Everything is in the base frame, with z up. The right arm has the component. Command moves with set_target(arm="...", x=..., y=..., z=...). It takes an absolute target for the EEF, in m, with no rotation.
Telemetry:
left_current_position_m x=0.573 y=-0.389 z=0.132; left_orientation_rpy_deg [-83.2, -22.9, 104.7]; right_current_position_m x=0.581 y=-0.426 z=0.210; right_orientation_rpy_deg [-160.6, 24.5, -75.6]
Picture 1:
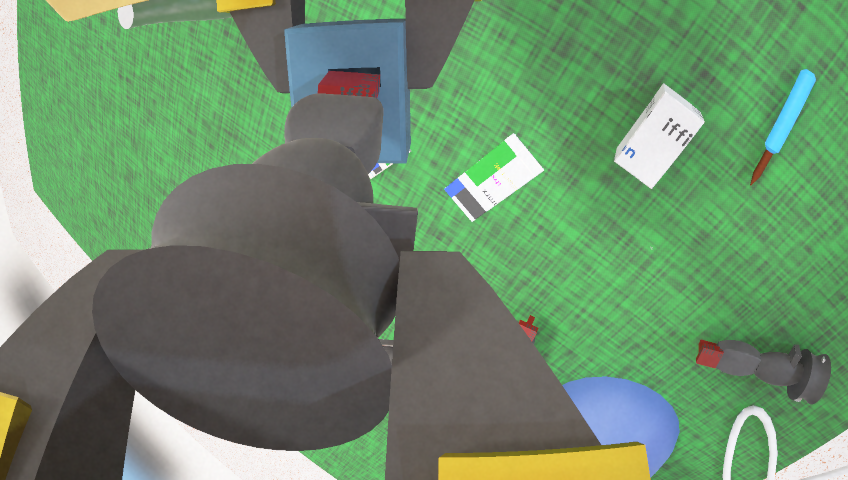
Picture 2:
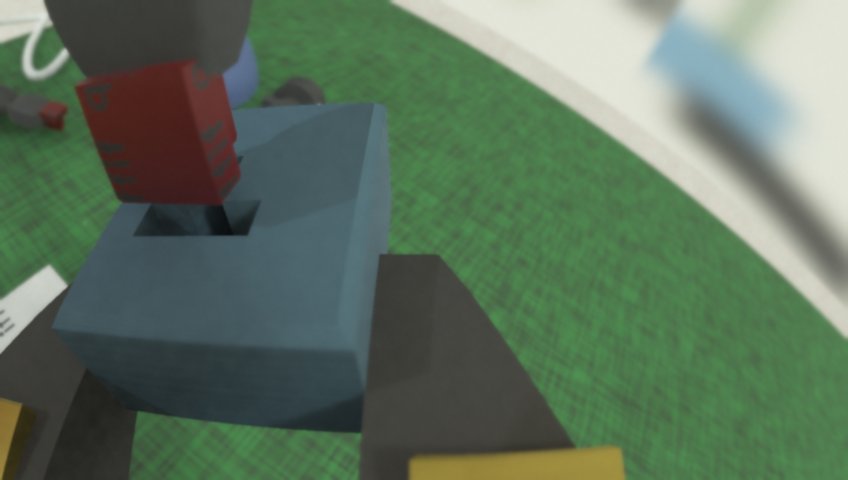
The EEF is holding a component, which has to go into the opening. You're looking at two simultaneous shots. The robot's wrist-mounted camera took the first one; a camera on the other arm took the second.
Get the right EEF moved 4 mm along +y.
set_target(arm="right", x=0.581, y=-0.422, z=0.210)
